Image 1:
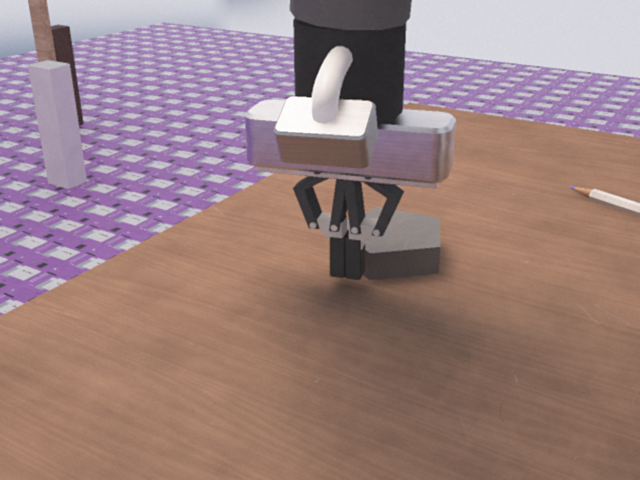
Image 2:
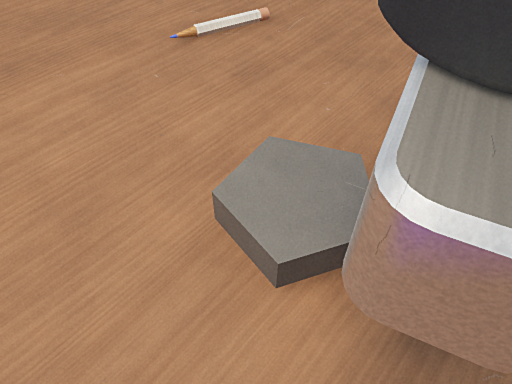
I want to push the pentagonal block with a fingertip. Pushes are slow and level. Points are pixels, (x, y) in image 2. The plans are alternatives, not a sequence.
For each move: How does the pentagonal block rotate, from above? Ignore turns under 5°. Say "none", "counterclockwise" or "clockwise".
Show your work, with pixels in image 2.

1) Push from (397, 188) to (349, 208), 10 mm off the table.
Center of mass: (298, 204)
Looking along the push, its line passes 14 mm left of the center of mass.
Pushing on the left turns it clockwise.
Answer: clockwise

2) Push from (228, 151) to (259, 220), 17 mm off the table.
Center of mass: (298, 204)
Looking along the push, its line passes 24 mm right of the center of mass.
Pushing on the right turns it counterclockwise.
Answer: counterclockwise

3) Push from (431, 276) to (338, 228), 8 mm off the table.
Center of mass: (298, 204)
The line of the push goes through the center of mass.
That leaves almost no lever to turn it.
Answer: none
